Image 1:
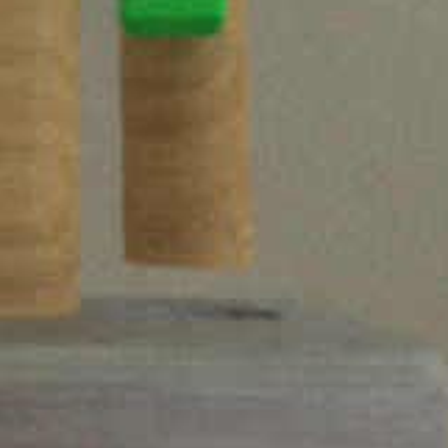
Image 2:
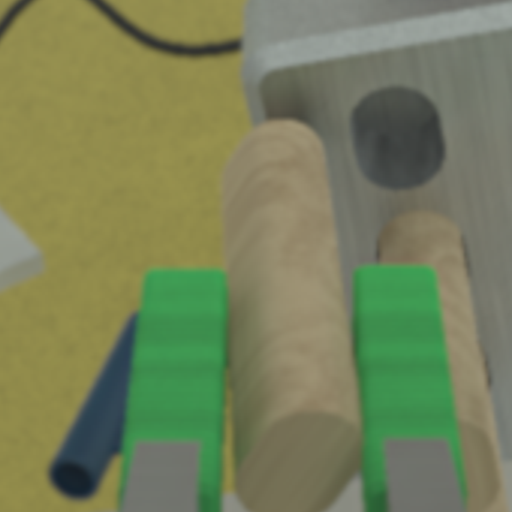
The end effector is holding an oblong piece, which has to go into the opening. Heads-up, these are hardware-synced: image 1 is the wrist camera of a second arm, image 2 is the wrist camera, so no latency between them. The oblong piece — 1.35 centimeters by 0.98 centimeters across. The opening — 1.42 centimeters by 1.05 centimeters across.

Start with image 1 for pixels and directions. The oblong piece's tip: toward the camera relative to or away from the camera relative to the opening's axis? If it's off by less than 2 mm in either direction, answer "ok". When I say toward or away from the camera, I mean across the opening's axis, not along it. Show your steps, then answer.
Image 1: tip at (186, 261), opening at (199, 312)
Image 2: tip at (271, 168), opening at (397, 139)
Let g be the gap along the axis, d the offset away from image 1's camera, and s the offset to the right in image 1
s ≈ -1.2 mm
In image 1 it looks 5.1 mm out along the axis: 0.99 g + 0.1 d = 5.1
In image 2 it looks -14.5 mm across the axis (right is positive): -1.0 d + 0.1 s = -14.5
Solving: g = 3.7 mm, d = 14.4 mm
So: Away
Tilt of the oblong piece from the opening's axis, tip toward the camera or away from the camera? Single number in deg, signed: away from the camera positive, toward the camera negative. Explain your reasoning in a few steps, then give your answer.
Tip at (186, 261)
20 mm back along its center line: (181, 69)
If it were straight, that would be at (184, 70)
The difference has a component of 1.7 px toward the camera
At about 1.45 px/mm, that's 1.7 / 1.45 = 1.2 mm
Its back end leans asin(1.2 / 20) = 3° that way, so its tip points away from the camera
So: 3
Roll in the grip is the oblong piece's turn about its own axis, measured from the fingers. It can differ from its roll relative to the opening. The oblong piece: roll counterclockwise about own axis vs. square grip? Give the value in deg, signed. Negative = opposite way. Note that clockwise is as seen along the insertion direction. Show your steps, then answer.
Across its tip, its midline runs from (133, 257) to (245, 265)
Square in the fingers, that would run from (121, 261) to (253, 262)
So it's rolled about 31° clockwise
So: -31
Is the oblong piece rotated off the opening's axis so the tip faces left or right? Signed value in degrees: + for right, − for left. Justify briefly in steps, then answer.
Tip at (186, 261)
20 mm back along its center line: (181, 69)
If it were straight, that would be at (184, 70)
The difference has a component of 2.9 px left
At about 9.73 px/mm, that's 2.9 / 9.73 = 0.3 mm
Its back end leans asin(0.3 / 20) = 1° that way, so its tip points right
So: 1
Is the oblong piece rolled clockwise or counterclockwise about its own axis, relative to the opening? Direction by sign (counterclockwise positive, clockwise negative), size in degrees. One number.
-42
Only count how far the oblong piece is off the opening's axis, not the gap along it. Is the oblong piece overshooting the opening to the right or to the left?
left
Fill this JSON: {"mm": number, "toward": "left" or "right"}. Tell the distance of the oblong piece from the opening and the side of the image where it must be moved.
{"mm": 1.2, "toward": "right"}
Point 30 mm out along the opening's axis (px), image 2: (416, 310)
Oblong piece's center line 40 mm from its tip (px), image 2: (295, 426)
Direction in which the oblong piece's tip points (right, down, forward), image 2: [-0.06, -0.39, 0.92]
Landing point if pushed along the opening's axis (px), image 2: (272, 150)
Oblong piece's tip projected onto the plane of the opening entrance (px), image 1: (186, 297)
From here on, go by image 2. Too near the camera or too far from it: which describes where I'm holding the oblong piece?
Too far from it.
